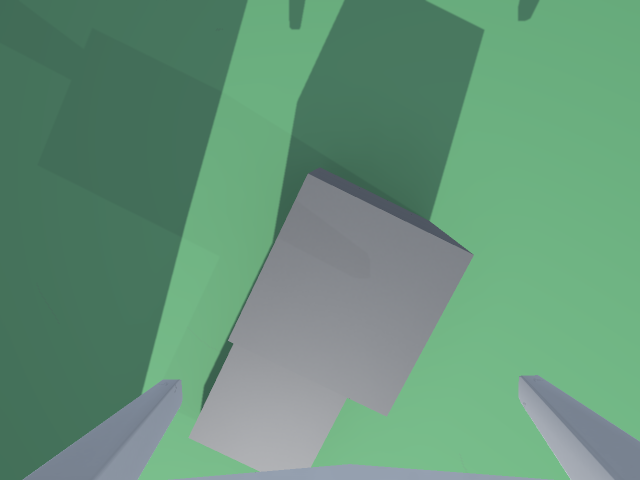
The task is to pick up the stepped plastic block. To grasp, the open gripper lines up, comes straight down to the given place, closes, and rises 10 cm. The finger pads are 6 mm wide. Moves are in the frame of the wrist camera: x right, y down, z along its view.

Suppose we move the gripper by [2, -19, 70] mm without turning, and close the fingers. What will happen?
It's held firmly, and lifts cleanly.

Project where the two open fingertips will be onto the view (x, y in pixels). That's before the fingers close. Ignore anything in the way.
[239, 277] and [450, 273]

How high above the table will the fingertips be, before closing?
30 mm
